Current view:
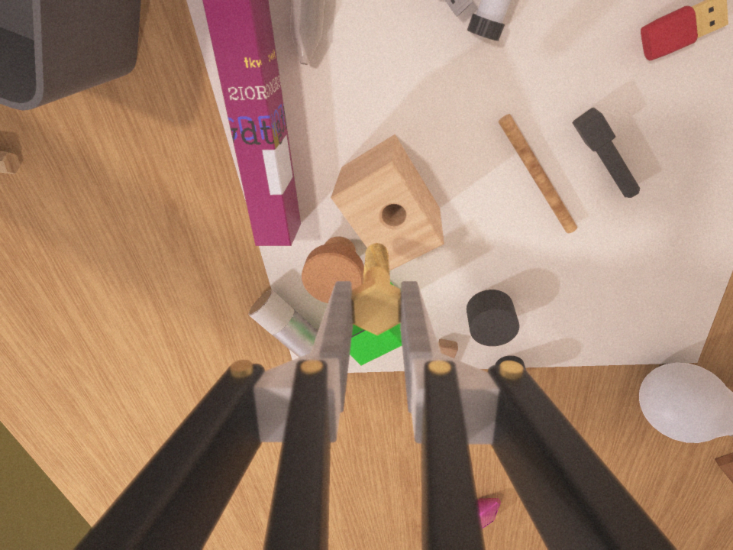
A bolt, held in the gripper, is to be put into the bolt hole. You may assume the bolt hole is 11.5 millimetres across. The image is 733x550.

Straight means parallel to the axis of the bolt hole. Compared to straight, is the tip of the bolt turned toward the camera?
No
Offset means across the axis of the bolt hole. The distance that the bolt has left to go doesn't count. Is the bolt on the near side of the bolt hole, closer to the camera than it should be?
No
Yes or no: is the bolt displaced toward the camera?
No
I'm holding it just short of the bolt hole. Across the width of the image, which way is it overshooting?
To the left.
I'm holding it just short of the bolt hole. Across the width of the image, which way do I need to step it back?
To the right.
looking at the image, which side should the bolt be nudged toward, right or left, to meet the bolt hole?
right
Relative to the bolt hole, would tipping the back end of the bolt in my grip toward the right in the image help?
No
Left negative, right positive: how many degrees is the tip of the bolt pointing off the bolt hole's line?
-2°
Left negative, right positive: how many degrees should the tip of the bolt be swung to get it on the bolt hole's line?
2°
